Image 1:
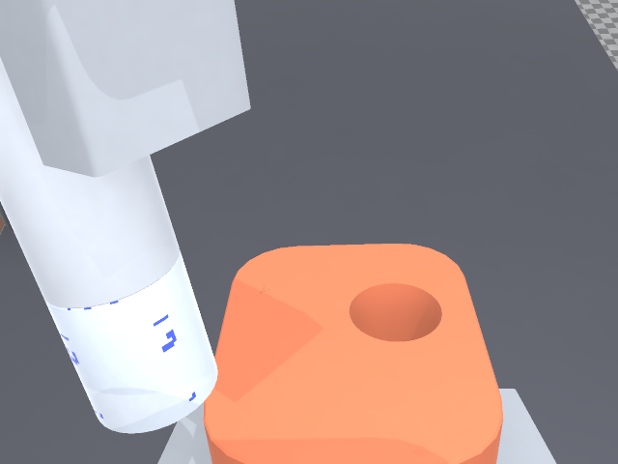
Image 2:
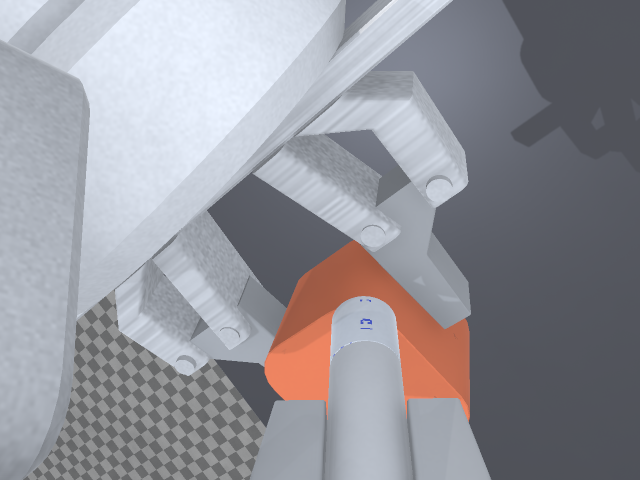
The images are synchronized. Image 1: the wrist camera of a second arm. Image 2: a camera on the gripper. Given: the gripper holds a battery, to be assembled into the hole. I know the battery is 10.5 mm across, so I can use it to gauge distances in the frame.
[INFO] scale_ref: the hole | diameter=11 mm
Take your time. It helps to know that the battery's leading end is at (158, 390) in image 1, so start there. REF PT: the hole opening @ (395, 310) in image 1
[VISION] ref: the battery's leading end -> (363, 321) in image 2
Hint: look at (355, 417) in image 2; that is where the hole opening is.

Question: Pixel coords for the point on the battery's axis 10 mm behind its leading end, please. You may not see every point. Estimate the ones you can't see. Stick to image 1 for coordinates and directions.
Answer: (121, 292)
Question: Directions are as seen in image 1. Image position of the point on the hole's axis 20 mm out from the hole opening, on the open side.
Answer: (398, 157)
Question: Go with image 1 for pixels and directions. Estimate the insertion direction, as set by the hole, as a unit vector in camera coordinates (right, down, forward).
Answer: [0.06, 0.85, 0.52]
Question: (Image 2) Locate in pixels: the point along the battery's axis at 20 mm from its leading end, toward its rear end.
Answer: (366, 406)
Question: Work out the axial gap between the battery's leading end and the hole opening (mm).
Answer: 8.8
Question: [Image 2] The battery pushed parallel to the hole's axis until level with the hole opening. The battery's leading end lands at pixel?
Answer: (370, 292)
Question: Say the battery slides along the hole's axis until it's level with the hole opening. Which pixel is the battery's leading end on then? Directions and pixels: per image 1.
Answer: (176, 458)
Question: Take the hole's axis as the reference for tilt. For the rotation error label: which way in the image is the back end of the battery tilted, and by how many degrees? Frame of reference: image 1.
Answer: Left, 7°
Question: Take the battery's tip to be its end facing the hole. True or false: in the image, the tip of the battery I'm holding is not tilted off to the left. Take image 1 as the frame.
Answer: True
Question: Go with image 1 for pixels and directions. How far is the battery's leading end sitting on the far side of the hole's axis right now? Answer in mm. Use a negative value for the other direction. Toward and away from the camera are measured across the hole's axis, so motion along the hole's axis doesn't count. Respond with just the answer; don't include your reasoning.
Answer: -18.2
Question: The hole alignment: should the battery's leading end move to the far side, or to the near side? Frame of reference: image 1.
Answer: far side
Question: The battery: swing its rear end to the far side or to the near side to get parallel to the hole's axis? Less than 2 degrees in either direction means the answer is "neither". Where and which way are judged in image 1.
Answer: near side
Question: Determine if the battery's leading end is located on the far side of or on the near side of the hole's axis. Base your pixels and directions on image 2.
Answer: near side
